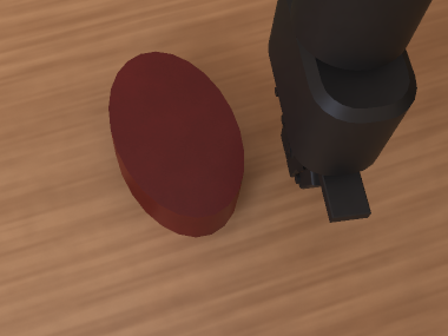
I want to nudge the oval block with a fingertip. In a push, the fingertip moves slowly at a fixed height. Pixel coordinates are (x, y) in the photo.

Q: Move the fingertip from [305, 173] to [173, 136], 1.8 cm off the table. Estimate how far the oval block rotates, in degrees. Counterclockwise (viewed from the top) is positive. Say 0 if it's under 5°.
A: 0
